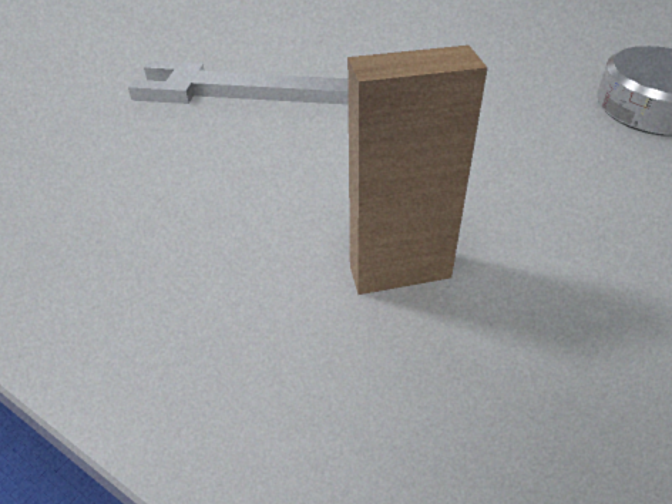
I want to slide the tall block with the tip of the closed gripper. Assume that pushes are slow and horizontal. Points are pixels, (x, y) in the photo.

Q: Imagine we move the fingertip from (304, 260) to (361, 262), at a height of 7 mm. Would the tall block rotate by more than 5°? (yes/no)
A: no
